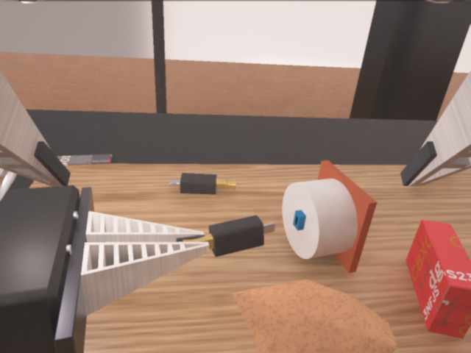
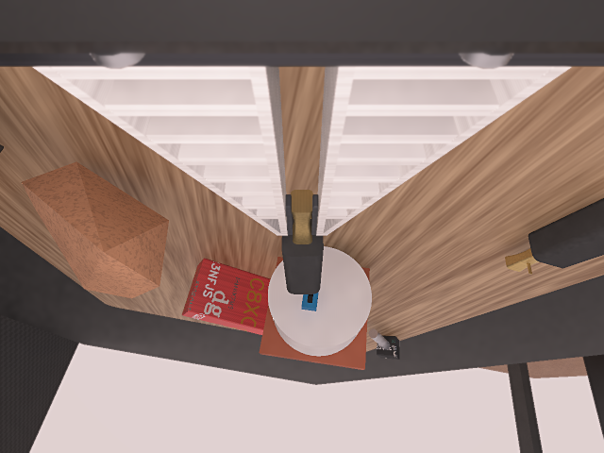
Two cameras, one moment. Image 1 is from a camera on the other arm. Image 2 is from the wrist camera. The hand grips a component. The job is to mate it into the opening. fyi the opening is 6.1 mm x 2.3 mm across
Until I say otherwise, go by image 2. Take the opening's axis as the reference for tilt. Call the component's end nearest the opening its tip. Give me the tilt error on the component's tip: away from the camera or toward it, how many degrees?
Toward the camera, 5°
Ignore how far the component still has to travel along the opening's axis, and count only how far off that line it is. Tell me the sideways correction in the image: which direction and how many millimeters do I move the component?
Right, 3 mm
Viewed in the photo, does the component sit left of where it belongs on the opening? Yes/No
Yes
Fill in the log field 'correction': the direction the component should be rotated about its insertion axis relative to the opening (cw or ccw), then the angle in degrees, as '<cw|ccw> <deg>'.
cw 8
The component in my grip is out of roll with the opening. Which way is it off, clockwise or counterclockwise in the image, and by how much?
Counterclockwise, by 8°.
